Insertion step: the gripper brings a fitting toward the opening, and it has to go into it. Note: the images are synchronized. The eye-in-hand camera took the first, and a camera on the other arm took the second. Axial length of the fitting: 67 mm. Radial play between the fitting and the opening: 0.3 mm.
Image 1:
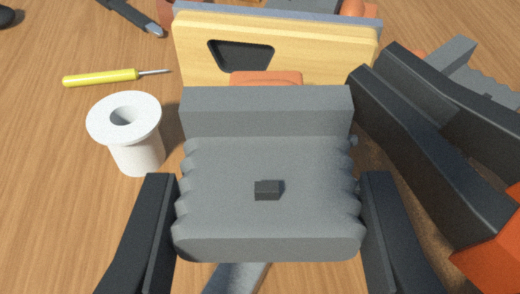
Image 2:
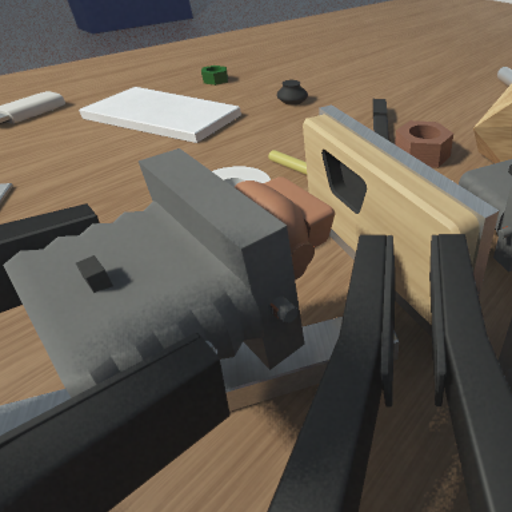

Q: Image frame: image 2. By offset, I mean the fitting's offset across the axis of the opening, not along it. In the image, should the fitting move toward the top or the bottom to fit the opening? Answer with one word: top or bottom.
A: top
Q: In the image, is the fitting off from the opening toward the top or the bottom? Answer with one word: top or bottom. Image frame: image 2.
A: bottom
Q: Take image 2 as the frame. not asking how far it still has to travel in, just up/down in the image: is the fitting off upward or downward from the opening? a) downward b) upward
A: a
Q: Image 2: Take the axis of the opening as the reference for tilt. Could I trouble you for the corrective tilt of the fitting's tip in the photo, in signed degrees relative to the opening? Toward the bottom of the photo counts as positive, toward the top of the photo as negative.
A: +5°
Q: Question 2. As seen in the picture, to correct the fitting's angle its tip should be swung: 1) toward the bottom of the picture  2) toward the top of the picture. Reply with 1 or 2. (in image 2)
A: 1
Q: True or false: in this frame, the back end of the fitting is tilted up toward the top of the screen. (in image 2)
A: False
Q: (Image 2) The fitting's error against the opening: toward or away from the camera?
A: Toward
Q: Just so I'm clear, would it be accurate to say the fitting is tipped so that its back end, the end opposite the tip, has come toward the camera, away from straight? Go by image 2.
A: Yes
